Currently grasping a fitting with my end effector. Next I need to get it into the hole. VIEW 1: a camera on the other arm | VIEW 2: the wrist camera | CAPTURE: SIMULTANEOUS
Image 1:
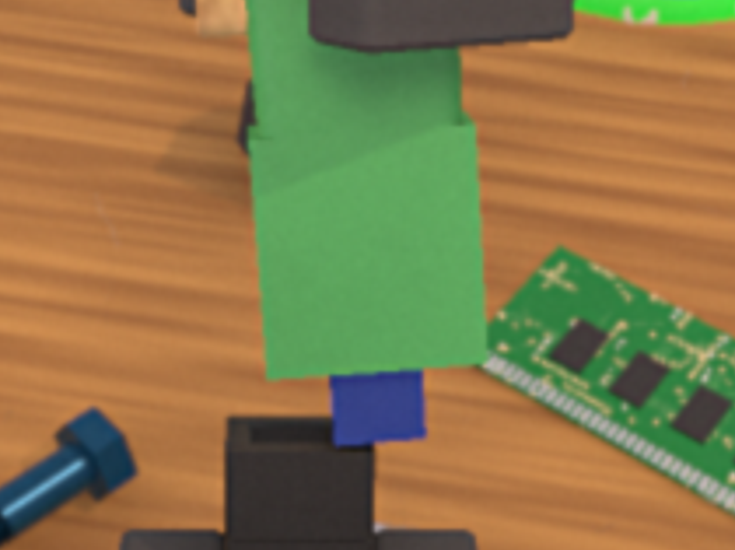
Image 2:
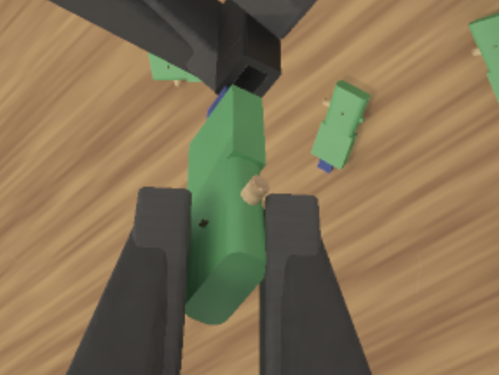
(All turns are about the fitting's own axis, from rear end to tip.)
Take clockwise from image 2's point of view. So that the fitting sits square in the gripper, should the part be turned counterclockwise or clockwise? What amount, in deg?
Counterclockwise, 28 degrees
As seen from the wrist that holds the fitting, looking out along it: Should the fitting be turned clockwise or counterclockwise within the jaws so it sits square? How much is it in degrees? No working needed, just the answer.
Counterclockwise, 28 degrees
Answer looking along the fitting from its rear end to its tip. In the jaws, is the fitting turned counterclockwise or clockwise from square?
Clockwise
